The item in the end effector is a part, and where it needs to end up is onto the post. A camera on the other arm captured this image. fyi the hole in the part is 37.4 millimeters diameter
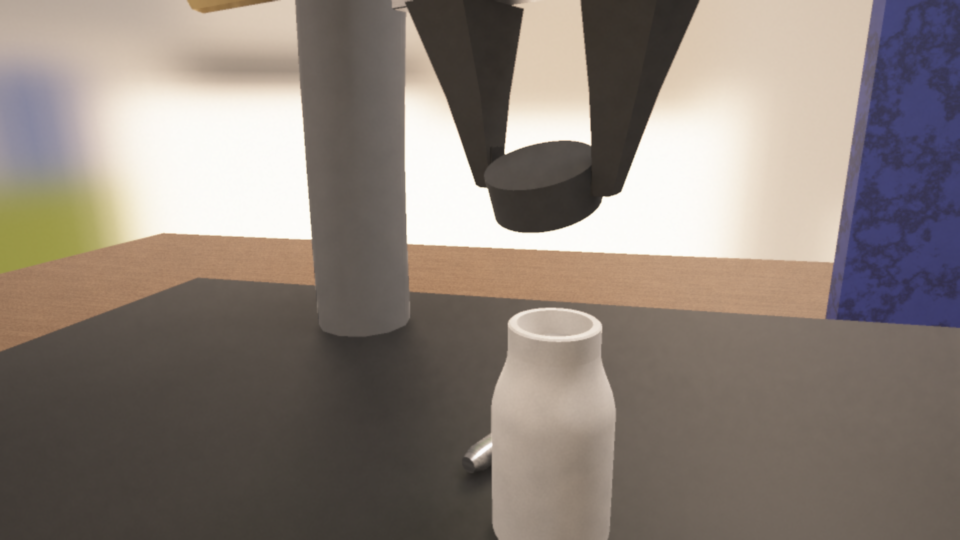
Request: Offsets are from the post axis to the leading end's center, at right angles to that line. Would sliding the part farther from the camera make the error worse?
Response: No

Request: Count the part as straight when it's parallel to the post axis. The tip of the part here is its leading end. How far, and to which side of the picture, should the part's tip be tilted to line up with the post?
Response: 11° to the left

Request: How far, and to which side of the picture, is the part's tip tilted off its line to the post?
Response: 11° to the right

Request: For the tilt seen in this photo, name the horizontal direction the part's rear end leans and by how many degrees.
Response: Left, 11°

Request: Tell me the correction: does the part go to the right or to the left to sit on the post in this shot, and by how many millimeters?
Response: To the right, 3.4 millimeters

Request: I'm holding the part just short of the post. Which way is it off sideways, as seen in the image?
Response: Left.

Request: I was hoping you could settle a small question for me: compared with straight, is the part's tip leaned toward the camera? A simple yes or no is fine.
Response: No

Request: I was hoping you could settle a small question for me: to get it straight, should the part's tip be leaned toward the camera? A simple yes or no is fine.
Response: Yes
